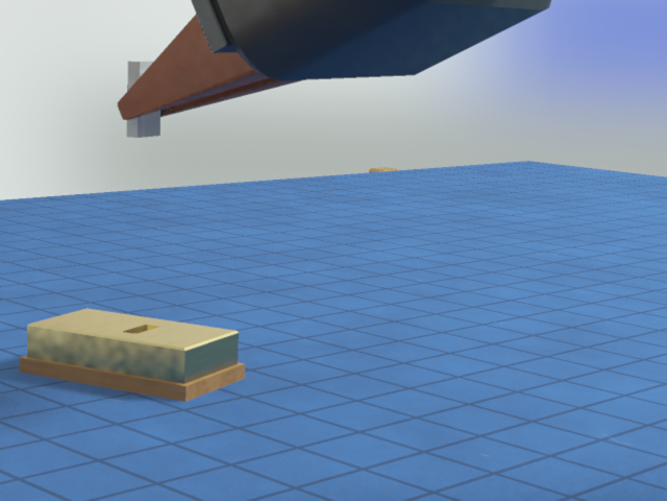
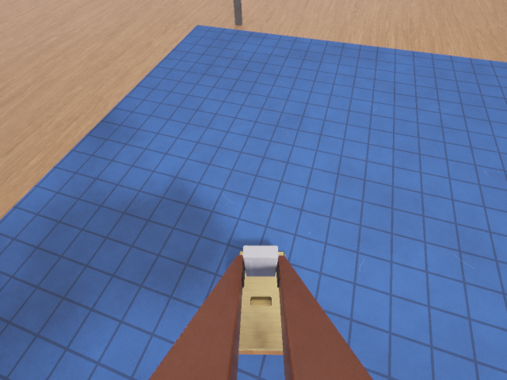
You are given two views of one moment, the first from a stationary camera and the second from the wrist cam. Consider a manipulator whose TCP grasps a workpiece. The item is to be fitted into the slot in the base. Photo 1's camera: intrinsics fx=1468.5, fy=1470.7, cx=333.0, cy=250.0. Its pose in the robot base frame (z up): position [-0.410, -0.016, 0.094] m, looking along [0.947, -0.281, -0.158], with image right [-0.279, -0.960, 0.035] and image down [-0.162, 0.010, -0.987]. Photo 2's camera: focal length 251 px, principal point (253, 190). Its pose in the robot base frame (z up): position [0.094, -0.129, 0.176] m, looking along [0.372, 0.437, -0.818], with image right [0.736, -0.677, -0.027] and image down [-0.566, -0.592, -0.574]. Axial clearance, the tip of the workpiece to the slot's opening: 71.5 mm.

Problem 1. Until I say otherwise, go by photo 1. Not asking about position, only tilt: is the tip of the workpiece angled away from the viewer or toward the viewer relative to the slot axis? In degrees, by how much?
0°

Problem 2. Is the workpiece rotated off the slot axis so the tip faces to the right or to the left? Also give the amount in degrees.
0°

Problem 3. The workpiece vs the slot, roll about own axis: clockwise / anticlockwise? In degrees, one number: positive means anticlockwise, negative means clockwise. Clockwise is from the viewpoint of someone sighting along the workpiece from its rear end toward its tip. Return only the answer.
0
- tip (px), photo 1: (143, 136)
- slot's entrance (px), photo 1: (140, 329)
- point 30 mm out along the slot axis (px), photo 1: (142, 249)
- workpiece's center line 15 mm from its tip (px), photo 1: (144, 94)
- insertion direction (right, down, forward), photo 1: [-0.04, 0.99, 0.16]
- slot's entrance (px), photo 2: (261, 301)
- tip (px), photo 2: (260, 271)
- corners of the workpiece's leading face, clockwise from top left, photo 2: (246, 266), (275, 266), (275, 276), (246, 276)
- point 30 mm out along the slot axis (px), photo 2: (260, 291)
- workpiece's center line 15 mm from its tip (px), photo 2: (260, 261)
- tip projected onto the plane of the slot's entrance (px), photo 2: (261, 301)
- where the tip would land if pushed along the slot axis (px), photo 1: (140, 329)

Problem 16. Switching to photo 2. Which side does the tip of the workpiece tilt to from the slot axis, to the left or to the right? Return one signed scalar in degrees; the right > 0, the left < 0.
0
